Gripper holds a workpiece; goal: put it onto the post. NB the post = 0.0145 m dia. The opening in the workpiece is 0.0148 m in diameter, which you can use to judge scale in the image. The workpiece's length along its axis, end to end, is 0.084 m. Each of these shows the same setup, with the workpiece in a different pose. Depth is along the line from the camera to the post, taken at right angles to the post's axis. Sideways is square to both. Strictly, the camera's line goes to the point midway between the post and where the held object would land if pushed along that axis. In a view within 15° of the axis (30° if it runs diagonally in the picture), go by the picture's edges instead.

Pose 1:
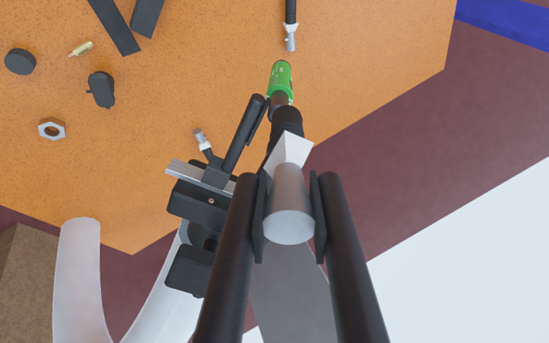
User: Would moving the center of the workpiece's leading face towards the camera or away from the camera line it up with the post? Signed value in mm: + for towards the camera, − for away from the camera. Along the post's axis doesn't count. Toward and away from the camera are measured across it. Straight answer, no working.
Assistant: -2.8
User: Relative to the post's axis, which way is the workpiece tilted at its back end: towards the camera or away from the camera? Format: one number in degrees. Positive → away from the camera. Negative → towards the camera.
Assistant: +7
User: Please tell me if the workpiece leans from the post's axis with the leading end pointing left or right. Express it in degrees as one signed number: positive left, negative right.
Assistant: +1
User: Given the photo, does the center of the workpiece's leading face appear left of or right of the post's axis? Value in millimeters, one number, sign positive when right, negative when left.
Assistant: +5.6
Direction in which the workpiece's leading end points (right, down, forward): [0.03, -0.65, 0.76]

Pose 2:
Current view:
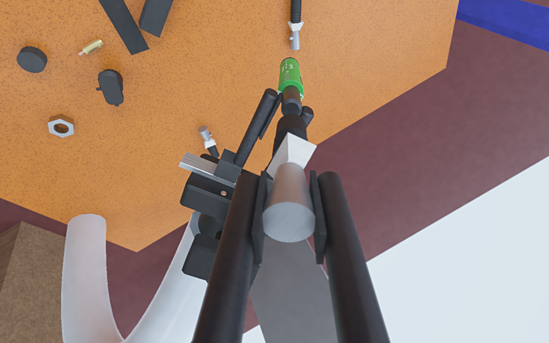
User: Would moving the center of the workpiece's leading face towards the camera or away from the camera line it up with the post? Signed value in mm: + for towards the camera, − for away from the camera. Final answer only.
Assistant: +4.3
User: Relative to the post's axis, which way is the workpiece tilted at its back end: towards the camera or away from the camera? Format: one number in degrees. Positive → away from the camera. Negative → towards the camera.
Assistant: +1
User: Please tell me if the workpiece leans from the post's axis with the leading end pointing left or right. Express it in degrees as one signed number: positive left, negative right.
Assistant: -2
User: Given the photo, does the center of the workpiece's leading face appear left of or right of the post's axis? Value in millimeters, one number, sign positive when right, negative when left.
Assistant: -0.5
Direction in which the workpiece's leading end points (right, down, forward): [0.07, -0.56, 0.82]

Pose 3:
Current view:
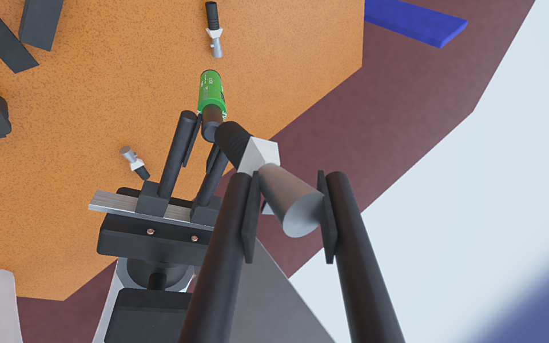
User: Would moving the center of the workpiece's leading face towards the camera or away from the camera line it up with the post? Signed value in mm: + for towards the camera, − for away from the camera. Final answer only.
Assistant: +0.5
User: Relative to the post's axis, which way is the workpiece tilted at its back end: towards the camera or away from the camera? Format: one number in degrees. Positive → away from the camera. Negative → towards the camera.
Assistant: -1
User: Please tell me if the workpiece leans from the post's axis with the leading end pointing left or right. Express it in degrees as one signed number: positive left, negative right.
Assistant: +17
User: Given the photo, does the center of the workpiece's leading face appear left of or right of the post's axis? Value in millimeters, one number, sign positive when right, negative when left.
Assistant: +9.4
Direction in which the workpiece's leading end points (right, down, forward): [-0.48, -0.47, 0.74]

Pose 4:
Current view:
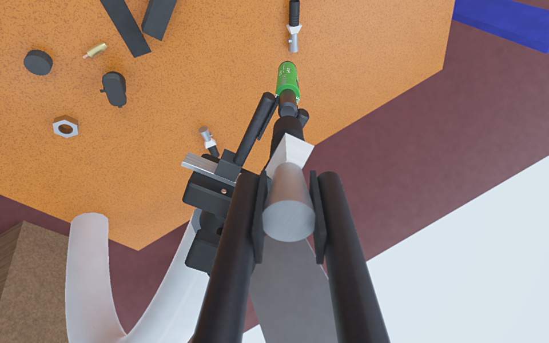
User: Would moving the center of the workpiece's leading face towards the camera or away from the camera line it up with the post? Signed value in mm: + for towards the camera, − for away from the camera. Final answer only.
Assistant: 0.0
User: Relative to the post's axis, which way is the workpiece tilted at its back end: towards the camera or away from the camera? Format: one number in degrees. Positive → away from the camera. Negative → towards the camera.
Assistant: 0
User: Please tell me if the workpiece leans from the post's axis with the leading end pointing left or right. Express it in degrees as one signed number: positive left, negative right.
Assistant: 0
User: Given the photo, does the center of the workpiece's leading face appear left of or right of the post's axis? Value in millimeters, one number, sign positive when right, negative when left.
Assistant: 0.0
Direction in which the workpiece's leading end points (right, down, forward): [0.04, -0.54, 0.84]

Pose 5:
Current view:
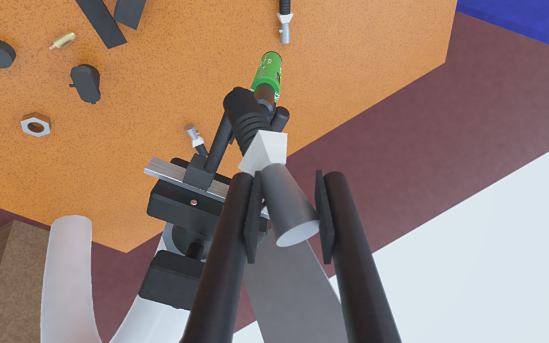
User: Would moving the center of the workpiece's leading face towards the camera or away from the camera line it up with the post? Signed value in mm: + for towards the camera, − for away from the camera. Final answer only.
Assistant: -3.3
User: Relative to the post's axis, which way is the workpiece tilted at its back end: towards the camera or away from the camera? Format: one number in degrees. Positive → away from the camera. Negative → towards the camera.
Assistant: +12
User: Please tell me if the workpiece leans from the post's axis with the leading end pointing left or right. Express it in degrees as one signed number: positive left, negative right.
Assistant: +29
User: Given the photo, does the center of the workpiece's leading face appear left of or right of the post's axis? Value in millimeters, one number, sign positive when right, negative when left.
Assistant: -13.6
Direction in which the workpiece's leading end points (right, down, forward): [-0.36, -0.77, 0.53]

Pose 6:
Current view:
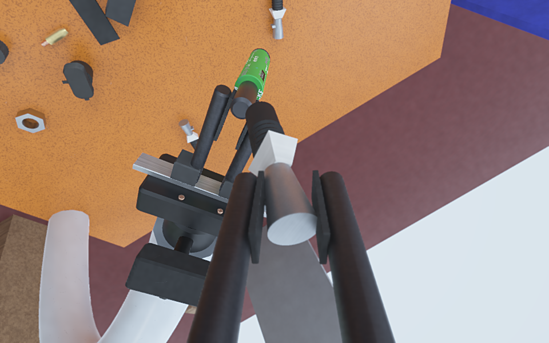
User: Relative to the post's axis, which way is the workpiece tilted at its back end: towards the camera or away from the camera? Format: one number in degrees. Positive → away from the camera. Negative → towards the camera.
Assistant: +4
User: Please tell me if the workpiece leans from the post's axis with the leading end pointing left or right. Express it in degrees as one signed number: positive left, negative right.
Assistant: +15
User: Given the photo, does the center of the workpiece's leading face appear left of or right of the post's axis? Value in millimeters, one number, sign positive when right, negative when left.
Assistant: +12.1
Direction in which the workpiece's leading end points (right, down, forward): [-0.19, -0.68, 0.71]

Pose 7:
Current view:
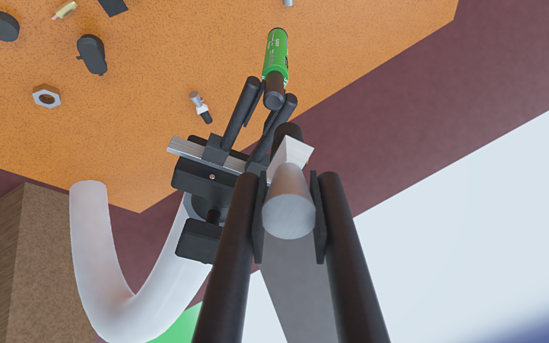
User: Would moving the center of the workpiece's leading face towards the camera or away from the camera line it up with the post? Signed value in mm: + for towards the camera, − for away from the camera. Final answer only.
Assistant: +11.2
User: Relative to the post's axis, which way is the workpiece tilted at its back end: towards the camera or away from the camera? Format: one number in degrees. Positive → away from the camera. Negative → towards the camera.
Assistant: -15
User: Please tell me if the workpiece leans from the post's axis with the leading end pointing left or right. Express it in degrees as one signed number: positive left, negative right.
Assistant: -1
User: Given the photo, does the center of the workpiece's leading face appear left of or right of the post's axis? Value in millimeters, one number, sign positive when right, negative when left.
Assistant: +10.6
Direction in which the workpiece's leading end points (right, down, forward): [0.04, -0.48, 0.88]
